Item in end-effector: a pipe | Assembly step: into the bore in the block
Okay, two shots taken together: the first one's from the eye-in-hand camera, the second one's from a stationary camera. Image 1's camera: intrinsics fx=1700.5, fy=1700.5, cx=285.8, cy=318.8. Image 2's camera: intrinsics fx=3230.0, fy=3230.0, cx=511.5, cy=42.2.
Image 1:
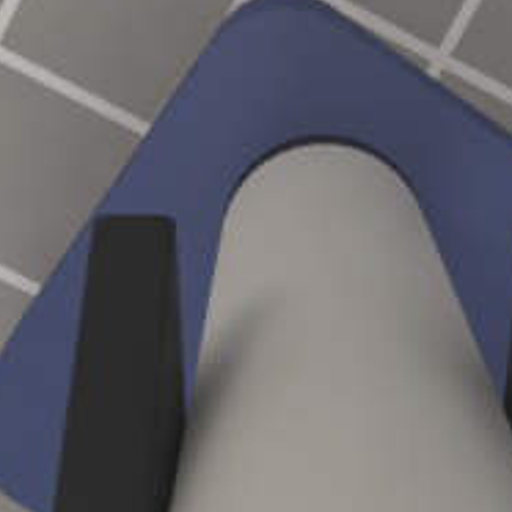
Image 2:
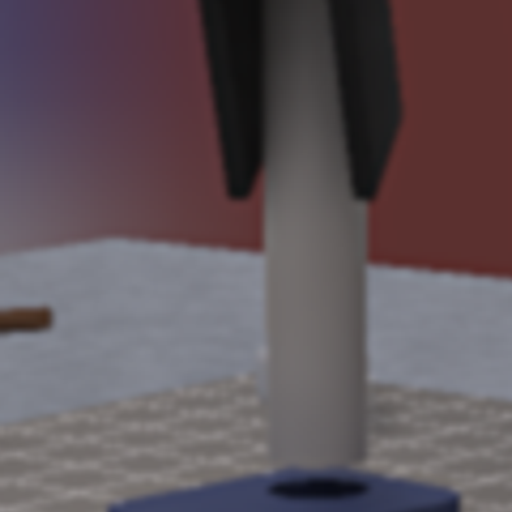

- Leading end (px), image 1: (323, 246)
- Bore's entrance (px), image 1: (322, 234)
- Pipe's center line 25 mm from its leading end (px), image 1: (333, 337)
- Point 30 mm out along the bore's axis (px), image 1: (334, 340)
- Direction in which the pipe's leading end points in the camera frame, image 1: [0.00, -0.25, 0.97]
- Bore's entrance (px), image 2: (318, 488)
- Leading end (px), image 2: (318, 458)
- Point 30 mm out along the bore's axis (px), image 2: (316, 280)
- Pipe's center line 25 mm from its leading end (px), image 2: (316, 284)
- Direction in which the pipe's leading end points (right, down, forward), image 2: [0.01, 1.00, 0.07]
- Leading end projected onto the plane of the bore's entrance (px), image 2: (318, 488)
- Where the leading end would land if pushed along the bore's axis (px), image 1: (322, 233)
